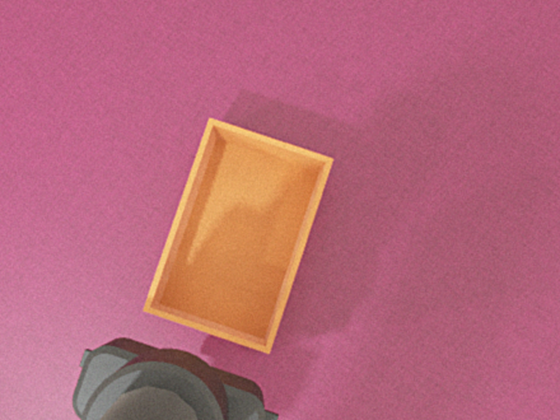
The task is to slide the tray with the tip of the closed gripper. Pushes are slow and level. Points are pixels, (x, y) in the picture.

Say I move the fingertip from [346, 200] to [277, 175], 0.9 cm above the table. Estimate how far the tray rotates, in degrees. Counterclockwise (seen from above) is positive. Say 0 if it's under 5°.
24
